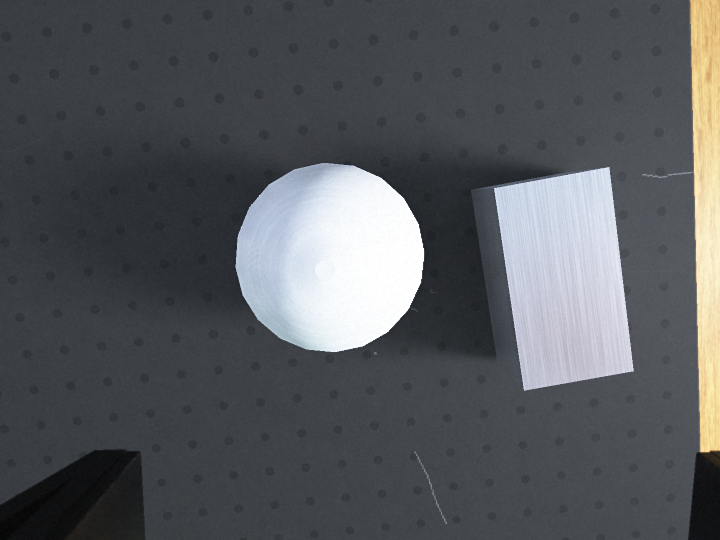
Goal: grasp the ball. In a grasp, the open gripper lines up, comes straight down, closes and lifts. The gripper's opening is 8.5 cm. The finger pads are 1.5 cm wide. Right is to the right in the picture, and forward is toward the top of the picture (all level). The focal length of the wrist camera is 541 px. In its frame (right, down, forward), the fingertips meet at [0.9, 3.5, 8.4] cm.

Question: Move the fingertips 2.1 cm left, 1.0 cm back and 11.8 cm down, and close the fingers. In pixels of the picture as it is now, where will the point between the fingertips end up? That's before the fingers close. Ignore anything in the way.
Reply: [325, 348]

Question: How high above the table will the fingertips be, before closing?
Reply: 5.5 cm

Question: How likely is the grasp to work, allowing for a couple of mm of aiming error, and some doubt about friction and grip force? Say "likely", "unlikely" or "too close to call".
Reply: unlikely

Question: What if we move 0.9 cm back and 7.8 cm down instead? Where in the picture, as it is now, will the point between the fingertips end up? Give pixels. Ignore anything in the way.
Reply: [388, 383]

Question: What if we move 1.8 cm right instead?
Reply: [535, 495]

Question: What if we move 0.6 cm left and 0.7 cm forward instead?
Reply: [380, 455]
